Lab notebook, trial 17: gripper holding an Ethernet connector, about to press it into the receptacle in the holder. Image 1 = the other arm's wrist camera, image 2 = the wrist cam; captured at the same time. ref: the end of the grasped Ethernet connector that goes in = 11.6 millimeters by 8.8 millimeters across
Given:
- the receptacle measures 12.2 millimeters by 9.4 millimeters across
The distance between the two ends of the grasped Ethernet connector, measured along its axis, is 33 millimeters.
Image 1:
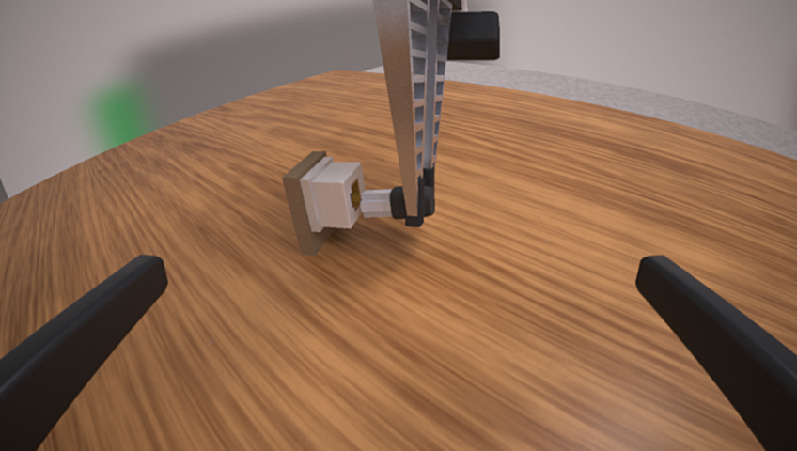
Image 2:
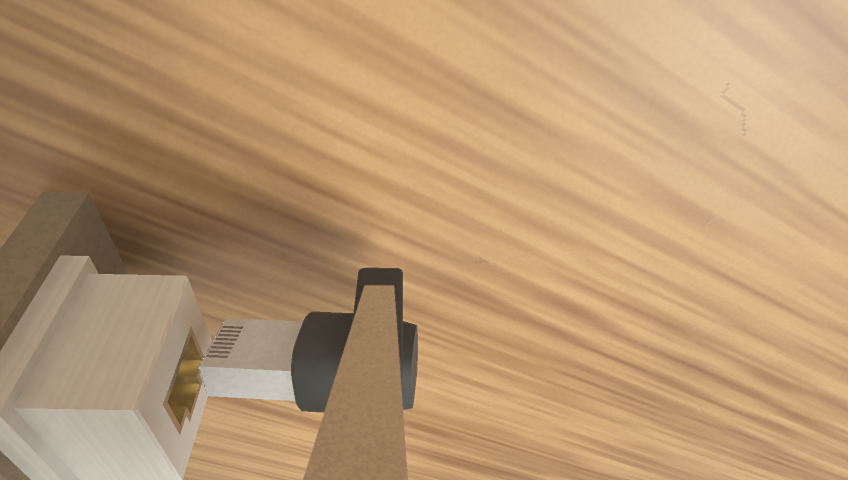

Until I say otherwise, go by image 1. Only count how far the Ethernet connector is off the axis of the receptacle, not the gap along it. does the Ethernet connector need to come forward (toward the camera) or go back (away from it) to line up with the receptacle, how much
forward, 2 mm

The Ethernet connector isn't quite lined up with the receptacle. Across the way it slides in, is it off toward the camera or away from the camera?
away

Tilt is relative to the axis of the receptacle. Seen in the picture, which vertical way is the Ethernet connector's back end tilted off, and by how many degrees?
Up, 5°

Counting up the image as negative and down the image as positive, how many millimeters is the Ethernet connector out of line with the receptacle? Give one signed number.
+4 mm

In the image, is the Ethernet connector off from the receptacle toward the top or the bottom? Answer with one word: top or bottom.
bottom

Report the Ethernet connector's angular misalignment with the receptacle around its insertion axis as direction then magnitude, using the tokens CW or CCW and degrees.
CW 12
